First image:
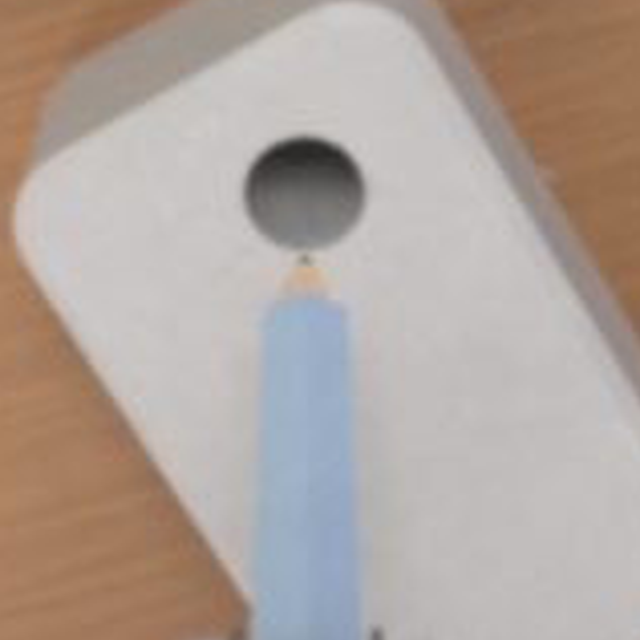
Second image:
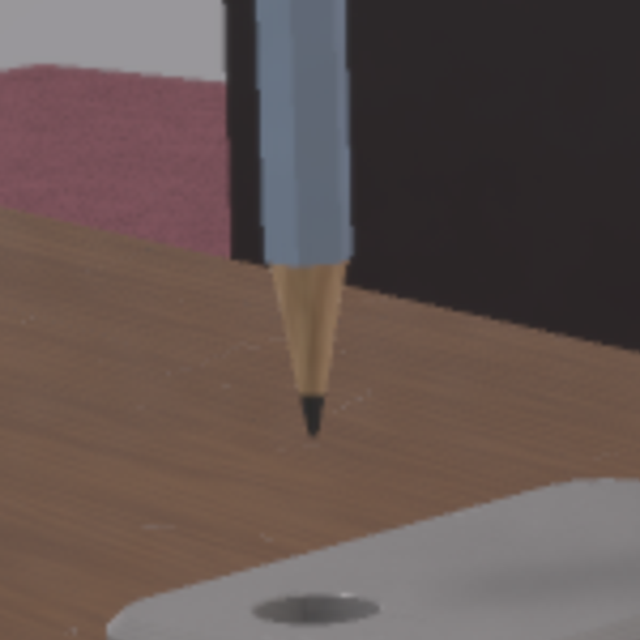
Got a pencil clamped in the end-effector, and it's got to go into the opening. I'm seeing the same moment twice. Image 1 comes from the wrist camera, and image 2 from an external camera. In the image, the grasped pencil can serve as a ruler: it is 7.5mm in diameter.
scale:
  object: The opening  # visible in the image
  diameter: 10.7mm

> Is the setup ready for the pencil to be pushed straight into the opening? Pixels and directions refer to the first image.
Yes. It's lined up and straight, so guide it straight in.
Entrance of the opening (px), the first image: (304, 195)
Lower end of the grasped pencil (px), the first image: (305, 258)
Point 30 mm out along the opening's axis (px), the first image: (305, 329)
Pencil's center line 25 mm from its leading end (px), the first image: (305, 383)
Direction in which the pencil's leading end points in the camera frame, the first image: [0.01, -0.28, 0.96]
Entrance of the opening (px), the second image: (316, 608)
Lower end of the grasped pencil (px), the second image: (313, 436)
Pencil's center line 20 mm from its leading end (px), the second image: (306, 199)
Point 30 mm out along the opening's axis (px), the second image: (306, 256)
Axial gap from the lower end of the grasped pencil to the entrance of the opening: 14.7 mm
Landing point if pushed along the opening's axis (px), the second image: (318, 608)
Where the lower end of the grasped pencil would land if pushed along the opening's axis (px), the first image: (304, 197)
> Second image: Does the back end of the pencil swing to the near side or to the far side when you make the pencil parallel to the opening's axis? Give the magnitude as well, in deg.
0.0°
